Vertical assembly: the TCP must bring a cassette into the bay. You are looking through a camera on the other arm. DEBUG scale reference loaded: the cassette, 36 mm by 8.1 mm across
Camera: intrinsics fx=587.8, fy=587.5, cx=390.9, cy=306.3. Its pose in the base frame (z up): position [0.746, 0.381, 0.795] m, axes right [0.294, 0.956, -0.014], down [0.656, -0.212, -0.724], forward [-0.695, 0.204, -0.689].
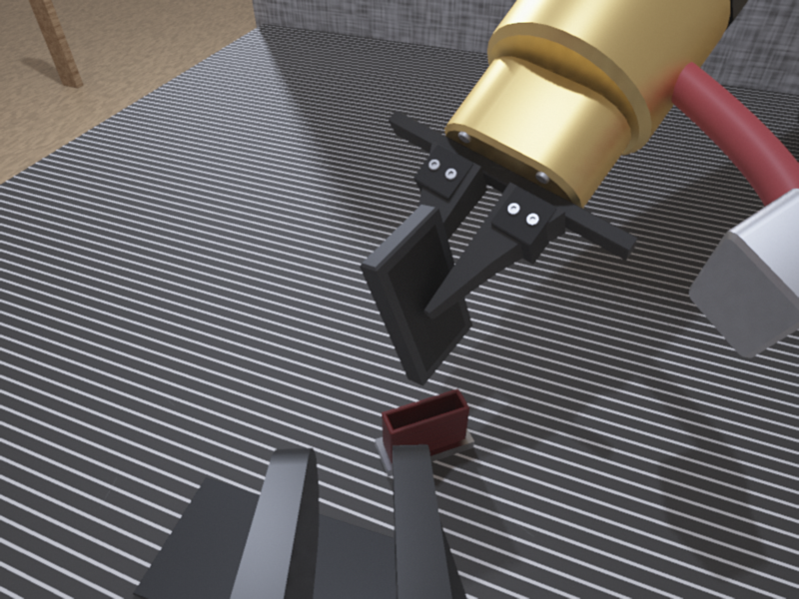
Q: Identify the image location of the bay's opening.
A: (425, 410)

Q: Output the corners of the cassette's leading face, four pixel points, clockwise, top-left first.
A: (458, 323), (470, 328), (423, 385), (411, 379)

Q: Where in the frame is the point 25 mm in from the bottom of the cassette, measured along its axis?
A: (426, 311)

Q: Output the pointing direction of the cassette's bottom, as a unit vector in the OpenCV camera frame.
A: [0.29, 0.71, 0.65]

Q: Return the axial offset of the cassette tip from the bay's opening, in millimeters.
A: 51.0

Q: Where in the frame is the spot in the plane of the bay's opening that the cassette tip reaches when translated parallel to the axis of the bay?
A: (436, 425)

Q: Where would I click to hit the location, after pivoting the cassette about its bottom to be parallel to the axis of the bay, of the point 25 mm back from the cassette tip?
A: (444, 310)

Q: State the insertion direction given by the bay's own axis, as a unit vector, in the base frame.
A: [0.00, 0.00, -1.00]

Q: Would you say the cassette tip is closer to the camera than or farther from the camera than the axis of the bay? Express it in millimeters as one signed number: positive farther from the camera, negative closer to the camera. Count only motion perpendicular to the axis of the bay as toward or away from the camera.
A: -8.1

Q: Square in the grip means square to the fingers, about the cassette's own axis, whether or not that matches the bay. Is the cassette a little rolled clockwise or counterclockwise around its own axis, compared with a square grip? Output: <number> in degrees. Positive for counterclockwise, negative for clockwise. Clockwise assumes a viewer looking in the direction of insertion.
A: 3

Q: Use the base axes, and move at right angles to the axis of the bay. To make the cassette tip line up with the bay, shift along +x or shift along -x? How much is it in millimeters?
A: 9.7 mm -x

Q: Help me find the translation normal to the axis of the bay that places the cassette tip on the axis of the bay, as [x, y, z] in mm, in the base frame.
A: [-9.7, -2.1, 0.0]

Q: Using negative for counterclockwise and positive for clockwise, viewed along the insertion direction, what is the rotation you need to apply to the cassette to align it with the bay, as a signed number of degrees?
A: +30°

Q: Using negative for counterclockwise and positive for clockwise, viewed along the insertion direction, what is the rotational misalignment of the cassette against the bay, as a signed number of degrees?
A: -30°

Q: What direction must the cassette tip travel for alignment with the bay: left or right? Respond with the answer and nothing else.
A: left

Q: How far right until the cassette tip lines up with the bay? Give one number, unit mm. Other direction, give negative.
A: -5.7

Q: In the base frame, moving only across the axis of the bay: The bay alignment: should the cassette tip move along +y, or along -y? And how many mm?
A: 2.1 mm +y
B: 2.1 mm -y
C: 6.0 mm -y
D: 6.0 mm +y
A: B

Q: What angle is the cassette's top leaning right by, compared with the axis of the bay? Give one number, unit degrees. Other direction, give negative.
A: -16
